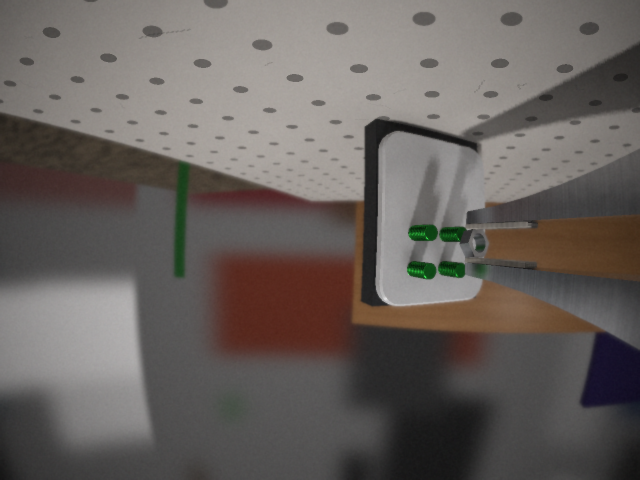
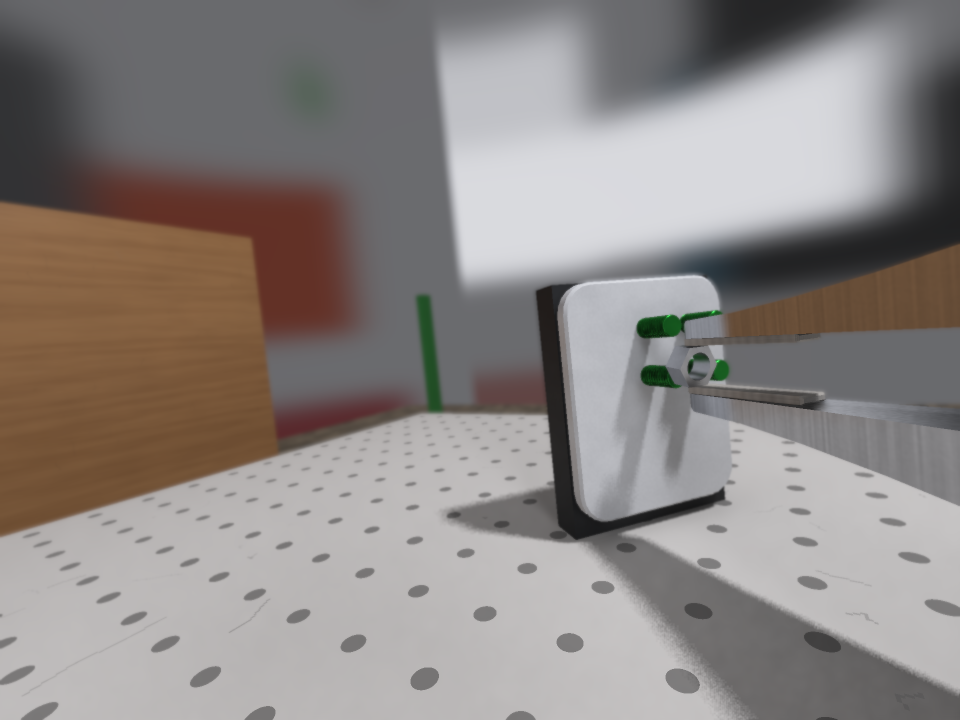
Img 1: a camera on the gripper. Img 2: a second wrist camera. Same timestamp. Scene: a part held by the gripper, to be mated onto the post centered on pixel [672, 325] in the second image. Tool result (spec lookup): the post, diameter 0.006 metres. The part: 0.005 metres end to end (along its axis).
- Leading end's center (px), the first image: [469, 244]
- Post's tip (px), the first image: [461, 270]
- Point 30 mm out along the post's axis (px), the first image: [525, 278]
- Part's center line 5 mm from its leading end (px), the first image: [479, 242]
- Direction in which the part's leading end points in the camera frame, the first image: [-0.31, 0.11, 0.94]
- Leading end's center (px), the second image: [682, 363]
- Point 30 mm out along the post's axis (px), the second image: [789, 314]
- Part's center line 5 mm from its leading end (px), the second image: [698, 366]
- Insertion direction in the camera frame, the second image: [-0.30, -0.01, 0.95]
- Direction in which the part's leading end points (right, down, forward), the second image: [-0.30, -0.13, 0.94]
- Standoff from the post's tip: 3.1 mm
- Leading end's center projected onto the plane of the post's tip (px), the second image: [673, 363]
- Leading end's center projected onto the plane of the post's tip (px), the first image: [463, 244]

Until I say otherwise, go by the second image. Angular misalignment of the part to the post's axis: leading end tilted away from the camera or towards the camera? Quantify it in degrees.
0°

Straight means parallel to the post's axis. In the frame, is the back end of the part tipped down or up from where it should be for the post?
down

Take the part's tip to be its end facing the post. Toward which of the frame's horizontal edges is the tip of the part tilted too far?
Toward the top edge
